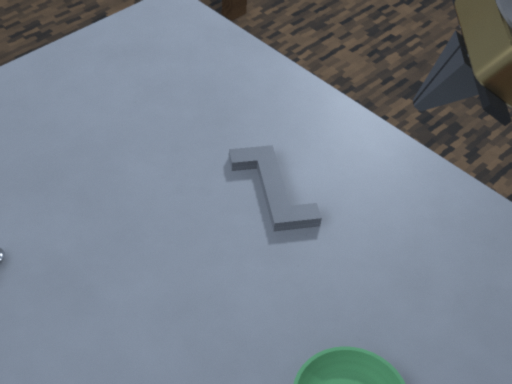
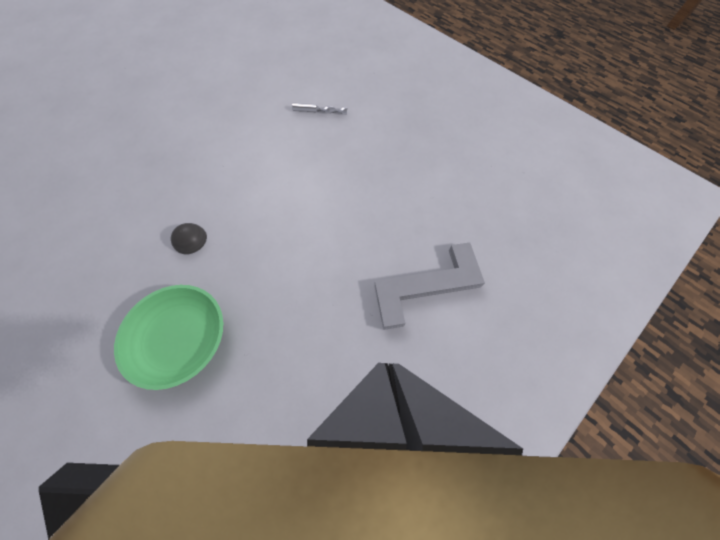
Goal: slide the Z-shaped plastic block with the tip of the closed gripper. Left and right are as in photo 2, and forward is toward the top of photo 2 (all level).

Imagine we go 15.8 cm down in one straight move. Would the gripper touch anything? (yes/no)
yes
